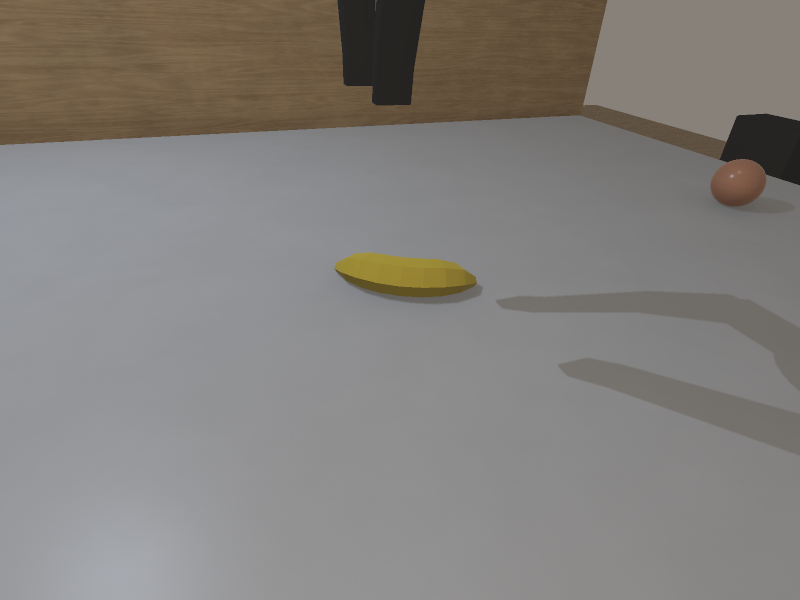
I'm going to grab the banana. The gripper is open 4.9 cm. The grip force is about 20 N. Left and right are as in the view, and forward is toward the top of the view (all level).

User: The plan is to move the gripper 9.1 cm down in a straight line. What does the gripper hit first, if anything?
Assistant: Nothing
